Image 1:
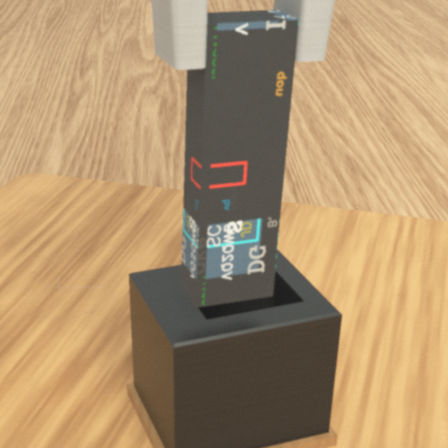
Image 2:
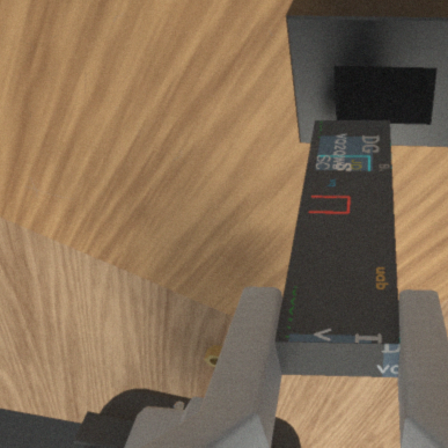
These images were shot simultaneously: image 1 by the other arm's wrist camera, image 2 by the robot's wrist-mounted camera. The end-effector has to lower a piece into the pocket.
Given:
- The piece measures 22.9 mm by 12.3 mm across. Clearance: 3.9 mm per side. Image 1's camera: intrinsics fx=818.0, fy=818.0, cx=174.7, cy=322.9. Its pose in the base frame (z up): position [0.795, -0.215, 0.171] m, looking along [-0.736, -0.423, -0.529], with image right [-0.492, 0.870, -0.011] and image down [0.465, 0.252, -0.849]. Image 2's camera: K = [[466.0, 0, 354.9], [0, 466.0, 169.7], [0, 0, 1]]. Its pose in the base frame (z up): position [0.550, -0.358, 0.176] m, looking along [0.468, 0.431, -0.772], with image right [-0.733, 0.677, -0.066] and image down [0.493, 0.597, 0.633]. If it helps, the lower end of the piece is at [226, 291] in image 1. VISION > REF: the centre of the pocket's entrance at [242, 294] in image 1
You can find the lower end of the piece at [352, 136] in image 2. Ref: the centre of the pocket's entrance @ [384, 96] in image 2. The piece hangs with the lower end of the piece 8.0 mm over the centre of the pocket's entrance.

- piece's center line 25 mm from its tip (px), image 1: [231, 209]
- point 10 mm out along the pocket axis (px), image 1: [244, 264]
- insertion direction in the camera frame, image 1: [0.01, 0.85, 0.53]
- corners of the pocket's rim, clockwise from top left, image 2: [333, 65], [437, 67], [431, 124], [336, 122]
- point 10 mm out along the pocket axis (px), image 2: [383, 113]
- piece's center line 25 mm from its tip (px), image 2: [349, 189]
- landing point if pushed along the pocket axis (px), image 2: [354, 122]
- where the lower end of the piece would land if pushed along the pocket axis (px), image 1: [225, 316]

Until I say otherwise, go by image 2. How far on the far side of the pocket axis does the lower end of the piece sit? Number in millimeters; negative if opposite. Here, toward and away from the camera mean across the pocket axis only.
+10.6

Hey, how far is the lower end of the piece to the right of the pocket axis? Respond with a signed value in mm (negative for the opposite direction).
-8.8

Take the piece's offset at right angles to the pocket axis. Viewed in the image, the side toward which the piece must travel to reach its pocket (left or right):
Right

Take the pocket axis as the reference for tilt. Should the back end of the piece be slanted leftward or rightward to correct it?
It should be slanted leftward.

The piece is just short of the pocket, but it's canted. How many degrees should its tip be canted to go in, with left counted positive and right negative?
-2°

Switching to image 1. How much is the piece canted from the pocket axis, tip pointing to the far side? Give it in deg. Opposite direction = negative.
-1

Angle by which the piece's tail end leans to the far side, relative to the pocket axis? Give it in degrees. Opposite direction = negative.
+1
